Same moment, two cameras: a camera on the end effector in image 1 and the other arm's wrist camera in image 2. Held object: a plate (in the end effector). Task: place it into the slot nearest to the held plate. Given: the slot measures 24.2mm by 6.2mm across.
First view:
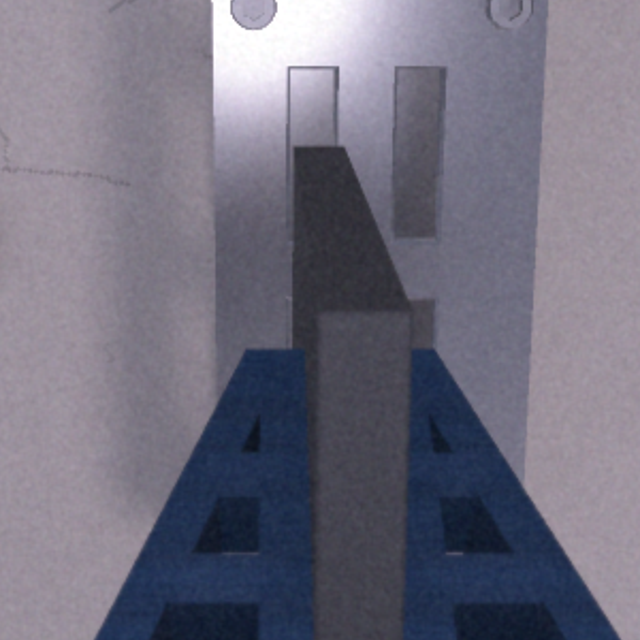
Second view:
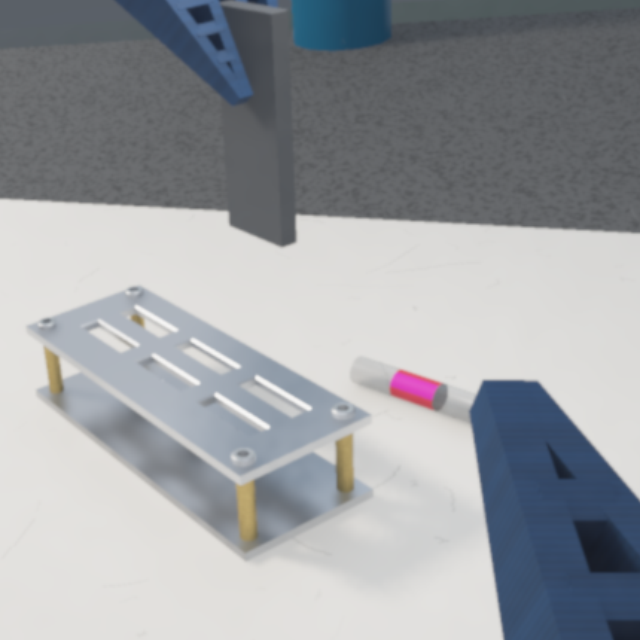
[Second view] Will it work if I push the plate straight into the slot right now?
Not yet. Move the plate 0.7 mm right and 3.9 mm toward the camera. Then push it straight in.
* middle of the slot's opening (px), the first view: [312, 157]
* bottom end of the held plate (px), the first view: [317, 257]
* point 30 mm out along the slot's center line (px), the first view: [324, 193]
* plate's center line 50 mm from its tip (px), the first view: [348, 435]
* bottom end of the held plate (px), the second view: [262, 234]
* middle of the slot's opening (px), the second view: [273, 395]
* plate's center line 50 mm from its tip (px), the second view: [252, 51]
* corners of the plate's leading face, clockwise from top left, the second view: [229, 226], [243, 221], [297, 243], [281, 248]
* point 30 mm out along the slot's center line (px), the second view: [268, 301]
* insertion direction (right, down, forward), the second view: [0.10, 0.89, 0.44]
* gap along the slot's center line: 48.6 mm
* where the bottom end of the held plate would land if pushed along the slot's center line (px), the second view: [270, 389]
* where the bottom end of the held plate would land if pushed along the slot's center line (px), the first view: [298, 182]
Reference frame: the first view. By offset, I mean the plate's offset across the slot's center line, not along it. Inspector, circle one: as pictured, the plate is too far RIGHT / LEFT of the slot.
Left
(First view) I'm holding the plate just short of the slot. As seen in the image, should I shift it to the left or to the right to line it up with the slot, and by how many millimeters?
To the right, 1.8 mm
